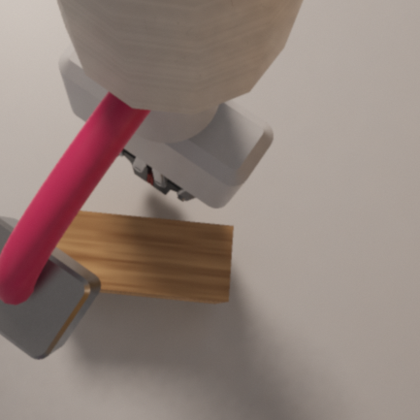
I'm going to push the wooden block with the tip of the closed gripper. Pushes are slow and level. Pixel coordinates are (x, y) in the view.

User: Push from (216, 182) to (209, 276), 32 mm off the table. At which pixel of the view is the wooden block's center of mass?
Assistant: (138, 258)

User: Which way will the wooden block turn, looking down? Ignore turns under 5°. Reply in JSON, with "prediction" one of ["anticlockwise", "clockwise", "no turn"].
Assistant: {"prediction": "clockwise"}
